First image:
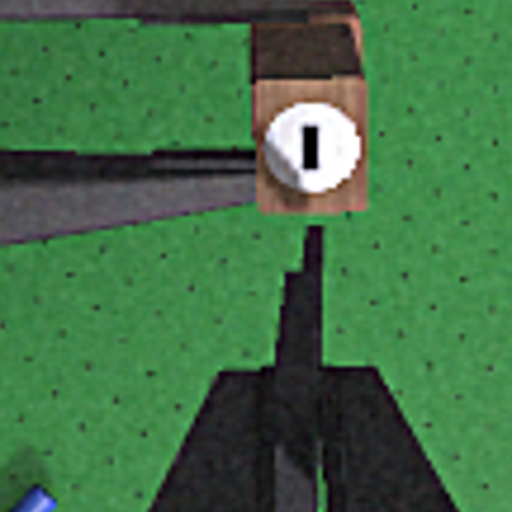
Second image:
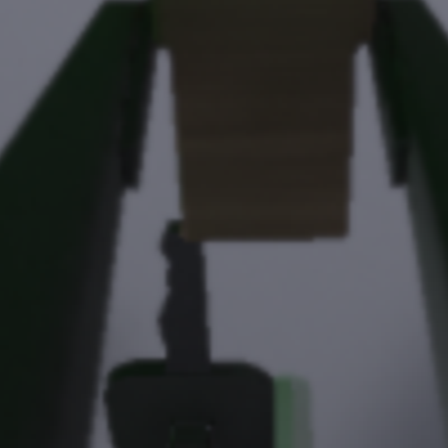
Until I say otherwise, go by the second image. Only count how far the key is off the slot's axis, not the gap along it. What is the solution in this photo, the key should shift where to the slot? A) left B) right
B

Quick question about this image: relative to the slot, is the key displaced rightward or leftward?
It's displaced leftward.

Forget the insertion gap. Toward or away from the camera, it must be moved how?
Toward the camera

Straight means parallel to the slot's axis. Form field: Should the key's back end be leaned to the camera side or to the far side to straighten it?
The back end should be leaned 4° to the far side.
